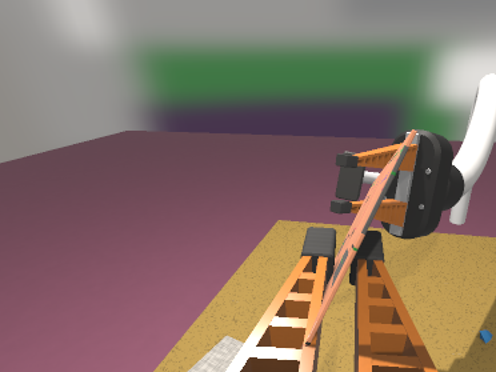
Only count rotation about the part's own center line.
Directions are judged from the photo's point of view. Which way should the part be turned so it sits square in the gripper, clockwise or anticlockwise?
Anticlockwise
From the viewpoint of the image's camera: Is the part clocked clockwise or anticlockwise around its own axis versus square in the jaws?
Clockwise
